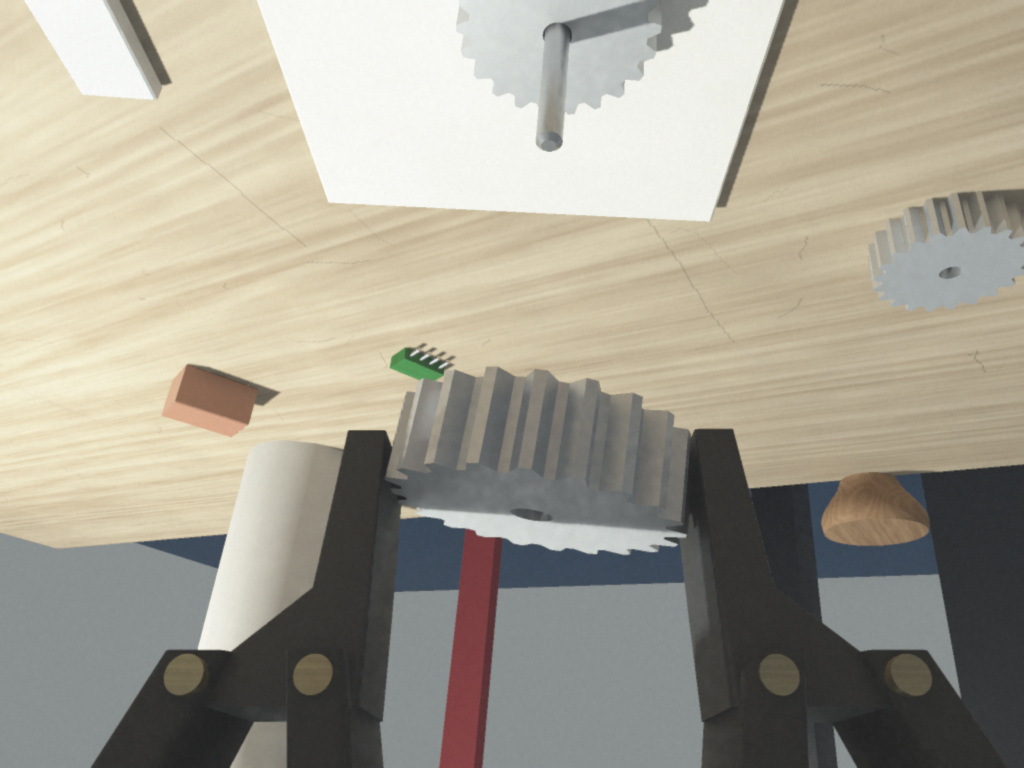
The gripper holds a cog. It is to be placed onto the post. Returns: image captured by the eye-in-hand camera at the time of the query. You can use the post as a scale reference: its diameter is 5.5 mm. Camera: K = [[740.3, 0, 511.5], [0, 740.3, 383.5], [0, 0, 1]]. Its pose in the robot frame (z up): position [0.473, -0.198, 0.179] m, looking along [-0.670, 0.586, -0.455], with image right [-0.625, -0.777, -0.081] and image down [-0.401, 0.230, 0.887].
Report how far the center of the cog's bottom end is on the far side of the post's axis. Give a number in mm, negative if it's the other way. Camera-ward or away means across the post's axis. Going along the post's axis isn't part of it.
-3.9
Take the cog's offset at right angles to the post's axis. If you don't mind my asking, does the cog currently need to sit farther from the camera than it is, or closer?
farther
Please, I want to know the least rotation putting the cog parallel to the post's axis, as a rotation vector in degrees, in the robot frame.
[6, -1, 0]
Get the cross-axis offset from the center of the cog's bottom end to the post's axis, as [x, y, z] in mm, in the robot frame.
[-1.2, 4.8, 0.0]
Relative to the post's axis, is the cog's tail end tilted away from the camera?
Yes
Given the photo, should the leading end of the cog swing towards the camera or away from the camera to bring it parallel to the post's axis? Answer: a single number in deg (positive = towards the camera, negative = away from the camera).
-3.2
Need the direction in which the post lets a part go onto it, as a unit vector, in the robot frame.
[0.00, 0.00, -1.00]
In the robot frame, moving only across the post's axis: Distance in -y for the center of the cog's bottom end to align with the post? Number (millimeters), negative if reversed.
-4.8
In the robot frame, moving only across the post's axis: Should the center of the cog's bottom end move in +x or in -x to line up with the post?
-x
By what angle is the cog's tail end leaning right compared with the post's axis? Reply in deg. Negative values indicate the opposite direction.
-5.2
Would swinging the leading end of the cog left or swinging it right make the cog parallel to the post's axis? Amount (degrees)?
Left, 5.2 deg
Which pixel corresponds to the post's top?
(548, 146)
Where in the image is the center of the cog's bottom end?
(545, 431)
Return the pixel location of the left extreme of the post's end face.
(540, 145)
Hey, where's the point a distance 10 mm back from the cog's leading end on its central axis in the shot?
(535, 494)
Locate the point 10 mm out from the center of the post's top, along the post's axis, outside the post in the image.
(545, 184)
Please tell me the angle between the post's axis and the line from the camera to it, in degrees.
45.0 deg
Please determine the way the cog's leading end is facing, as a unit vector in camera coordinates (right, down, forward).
[0.17, -0.90, 0.40]
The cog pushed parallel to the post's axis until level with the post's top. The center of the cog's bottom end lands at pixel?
(565, 131)
